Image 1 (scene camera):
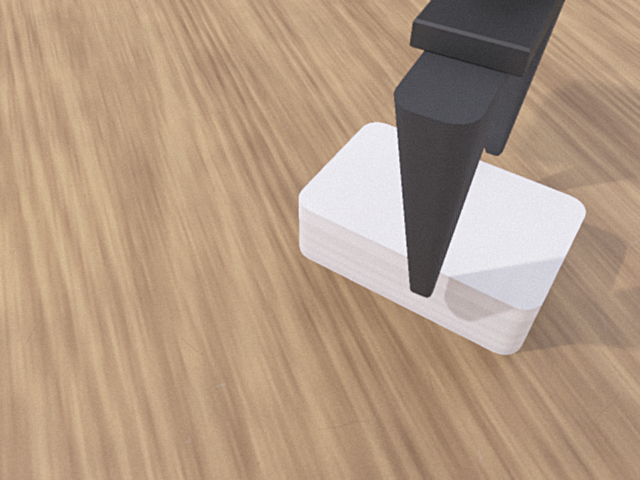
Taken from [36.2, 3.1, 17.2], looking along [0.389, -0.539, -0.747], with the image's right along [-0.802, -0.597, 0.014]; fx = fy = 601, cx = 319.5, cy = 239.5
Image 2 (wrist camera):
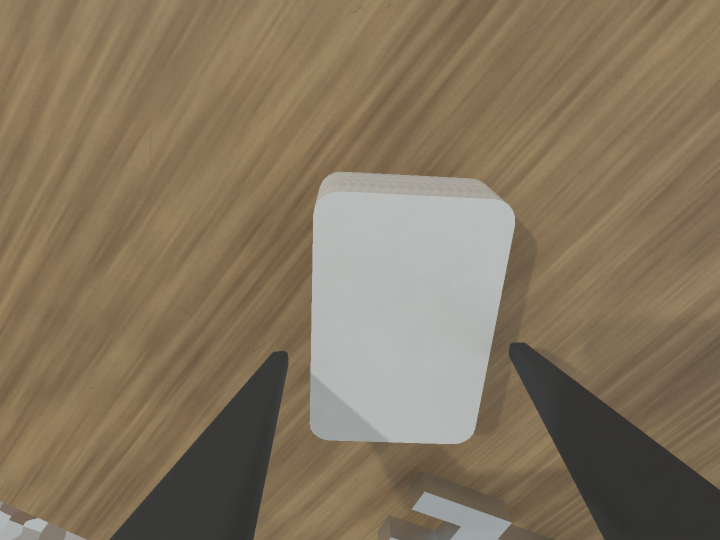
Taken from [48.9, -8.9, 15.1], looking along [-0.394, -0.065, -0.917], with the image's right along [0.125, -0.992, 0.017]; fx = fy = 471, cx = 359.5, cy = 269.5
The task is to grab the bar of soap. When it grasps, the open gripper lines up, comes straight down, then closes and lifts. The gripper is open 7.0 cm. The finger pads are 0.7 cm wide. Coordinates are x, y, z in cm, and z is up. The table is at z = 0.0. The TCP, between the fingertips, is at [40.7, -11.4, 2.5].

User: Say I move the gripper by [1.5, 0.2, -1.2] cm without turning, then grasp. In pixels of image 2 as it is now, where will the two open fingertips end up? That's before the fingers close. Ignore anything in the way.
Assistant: [290, 299] and [504, 291]

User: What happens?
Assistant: It's held firmly, and lifts cleanly.

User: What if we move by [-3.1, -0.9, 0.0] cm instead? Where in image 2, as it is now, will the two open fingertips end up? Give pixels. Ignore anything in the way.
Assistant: [309, 436] and [513, 428]

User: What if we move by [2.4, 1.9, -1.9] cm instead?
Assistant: [242, 259] and [453, 251]

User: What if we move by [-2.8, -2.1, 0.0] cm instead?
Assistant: [343, 431] and [547, 423]

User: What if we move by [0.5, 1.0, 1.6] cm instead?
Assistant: [246, 372] and [495, 363]
